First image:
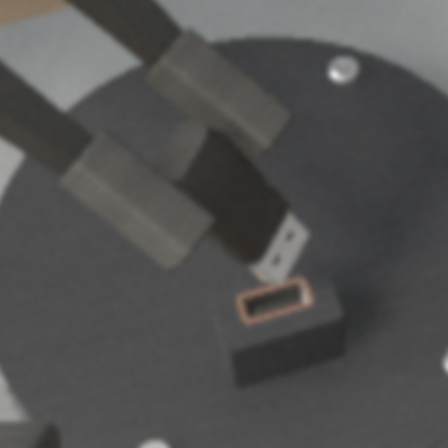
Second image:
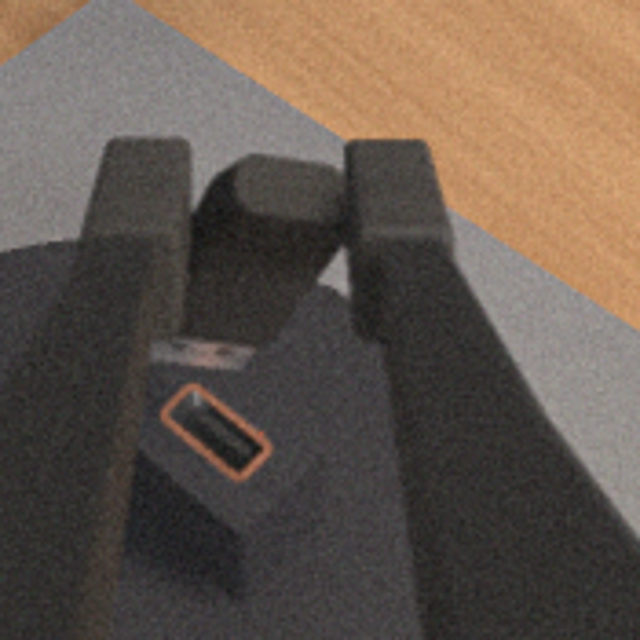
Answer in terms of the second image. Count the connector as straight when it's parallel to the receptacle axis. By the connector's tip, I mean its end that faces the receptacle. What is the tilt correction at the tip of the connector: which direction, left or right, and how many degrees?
Right, 13°
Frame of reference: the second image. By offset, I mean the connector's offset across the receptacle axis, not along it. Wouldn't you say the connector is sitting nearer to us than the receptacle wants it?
No
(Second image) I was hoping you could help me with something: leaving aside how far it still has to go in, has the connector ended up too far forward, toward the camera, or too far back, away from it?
back
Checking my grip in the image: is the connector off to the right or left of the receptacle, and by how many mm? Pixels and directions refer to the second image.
Left, 2 mm
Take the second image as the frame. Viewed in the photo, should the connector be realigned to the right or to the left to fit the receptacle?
Right
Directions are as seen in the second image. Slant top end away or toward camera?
away
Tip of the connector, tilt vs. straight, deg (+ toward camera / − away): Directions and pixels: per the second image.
-15°
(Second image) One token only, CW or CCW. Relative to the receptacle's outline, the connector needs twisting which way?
CW
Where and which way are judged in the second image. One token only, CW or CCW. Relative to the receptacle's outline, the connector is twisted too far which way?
CCW
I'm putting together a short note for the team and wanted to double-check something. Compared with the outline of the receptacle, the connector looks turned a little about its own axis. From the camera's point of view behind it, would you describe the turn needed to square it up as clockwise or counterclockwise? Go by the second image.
Clockwise
